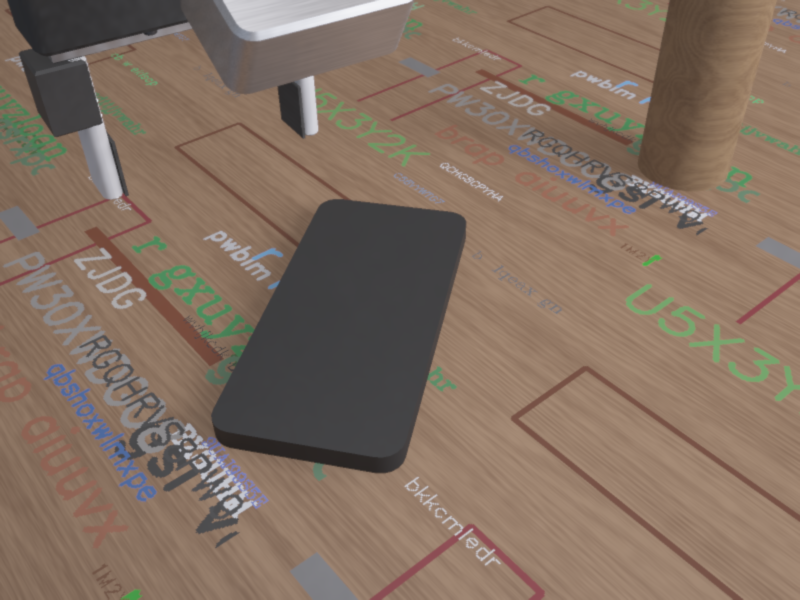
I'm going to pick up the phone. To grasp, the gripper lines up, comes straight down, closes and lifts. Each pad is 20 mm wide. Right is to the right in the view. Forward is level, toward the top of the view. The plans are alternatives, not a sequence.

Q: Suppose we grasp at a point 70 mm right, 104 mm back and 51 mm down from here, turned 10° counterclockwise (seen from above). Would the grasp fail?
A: Yes

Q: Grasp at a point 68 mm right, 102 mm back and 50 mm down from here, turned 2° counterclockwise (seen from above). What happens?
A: It slips out as the fingers close.

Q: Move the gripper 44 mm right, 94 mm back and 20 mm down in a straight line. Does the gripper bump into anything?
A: No
